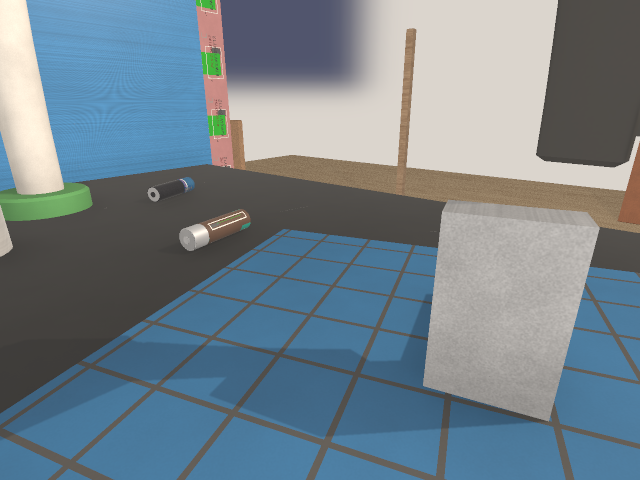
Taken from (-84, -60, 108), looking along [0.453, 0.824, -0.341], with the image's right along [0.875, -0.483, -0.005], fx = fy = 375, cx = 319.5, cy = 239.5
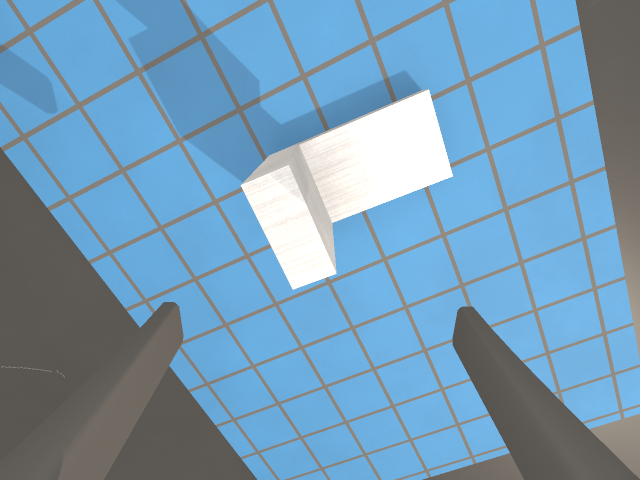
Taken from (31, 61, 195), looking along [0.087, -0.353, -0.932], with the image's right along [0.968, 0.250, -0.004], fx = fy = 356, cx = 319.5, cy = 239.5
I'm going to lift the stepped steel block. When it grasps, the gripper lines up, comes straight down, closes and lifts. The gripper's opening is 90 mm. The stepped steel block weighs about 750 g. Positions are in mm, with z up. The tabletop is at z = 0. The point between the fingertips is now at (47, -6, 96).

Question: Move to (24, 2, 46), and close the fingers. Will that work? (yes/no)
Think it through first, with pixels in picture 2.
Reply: Open fingertips: (172, 232) and (373, 235)
Their height above the table: 46 mm
Way in: clear.
The fingers overlap it by 28 mm from their tips.
Width at the pads: 20 mm
Once gripped, the pads press on it about 5° from head-on.
Weight: about 750 g
Center of mass: (329, 185), 21 mm horizontally from the middle of where it's gripped
The pads can hold that.
Answer: yes
